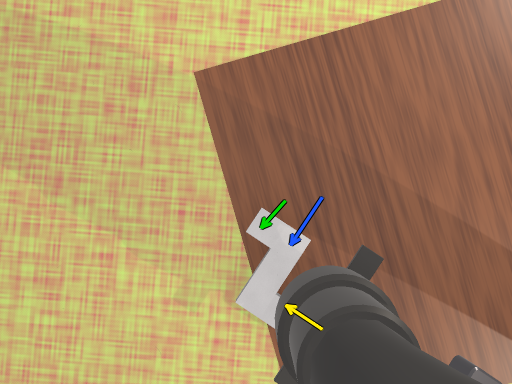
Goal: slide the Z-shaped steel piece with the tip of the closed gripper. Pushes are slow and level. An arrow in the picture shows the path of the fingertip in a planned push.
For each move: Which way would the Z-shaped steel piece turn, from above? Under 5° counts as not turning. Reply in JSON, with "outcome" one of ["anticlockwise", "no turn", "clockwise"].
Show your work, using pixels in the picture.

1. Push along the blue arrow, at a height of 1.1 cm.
Center of mass: (273, 270)
Path: (321, 198) to (291, 243)
Looking along the push, its line passes 0.1 cm left of the center of mass.
That leaves almost no lever to turn it.
Answer: {"outcome": "no turn"}
